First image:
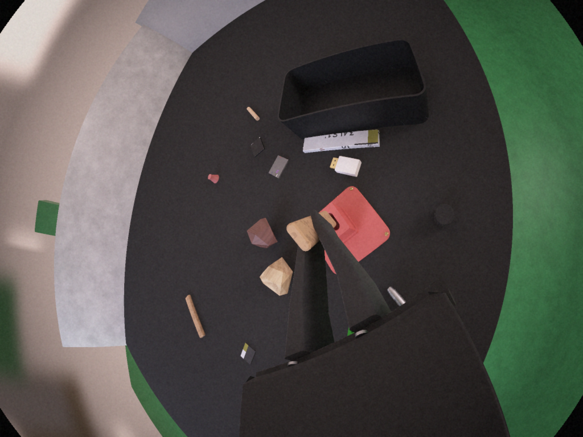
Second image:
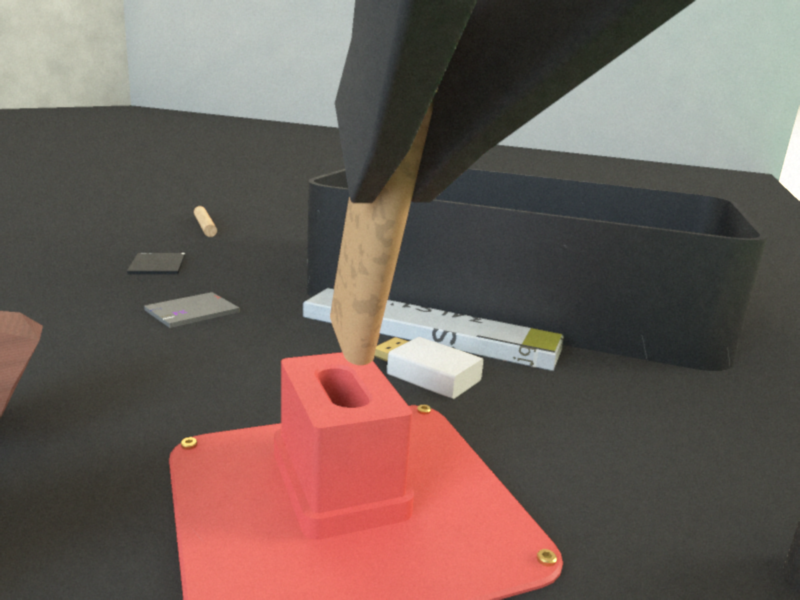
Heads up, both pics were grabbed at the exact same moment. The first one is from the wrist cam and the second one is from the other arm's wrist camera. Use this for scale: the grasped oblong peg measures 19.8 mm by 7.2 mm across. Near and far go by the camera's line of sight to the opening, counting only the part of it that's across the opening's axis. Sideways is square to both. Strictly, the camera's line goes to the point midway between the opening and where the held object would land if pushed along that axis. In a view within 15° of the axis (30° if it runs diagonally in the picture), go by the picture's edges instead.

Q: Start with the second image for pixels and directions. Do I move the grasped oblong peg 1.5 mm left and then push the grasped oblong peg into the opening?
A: Not yet. Tilt the grasped oblong peg's rear end 6.3° left and 20.2° away from the camera, pivoting on its tip. Then make that move, and guide it straight in.

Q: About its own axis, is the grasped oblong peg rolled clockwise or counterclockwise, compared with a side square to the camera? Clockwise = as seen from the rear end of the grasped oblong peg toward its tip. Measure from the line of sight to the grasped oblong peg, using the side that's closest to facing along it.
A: counterclockwise
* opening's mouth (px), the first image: (332, 221)
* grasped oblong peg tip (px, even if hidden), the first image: (328, 219)
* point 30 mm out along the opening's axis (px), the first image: (319, 216)
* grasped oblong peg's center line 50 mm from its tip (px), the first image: (316, 226)
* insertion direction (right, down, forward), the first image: [0.57, 0.17, 0.81]
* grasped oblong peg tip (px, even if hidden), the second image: (350, 338)
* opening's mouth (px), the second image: (342, 384)
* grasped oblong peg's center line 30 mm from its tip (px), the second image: (371, 236)
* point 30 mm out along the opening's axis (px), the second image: (347, 268)
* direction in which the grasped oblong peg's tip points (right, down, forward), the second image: [-0.19, 0.75, 0.63]
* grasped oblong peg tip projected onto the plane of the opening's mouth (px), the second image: (348, 385)
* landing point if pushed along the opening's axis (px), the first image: (333, 221)
